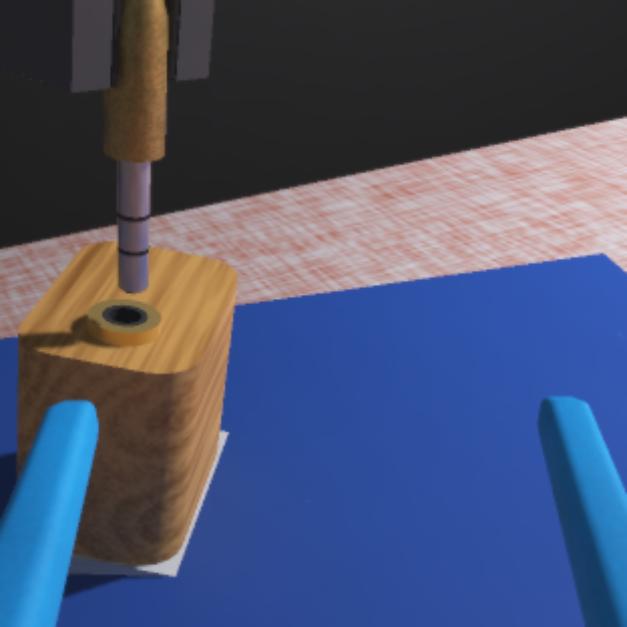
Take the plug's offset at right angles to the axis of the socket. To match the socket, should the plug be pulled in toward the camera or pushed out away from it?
Pushed out
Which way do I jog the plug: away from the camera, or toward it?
away
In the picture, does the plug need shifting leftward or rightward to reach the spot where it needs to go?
It needs shifting leftward.
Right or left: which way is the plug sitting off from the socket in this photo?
right
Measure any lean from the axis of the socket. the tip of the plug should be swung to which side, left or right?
left
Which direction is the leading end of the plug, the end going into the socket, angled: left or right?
right
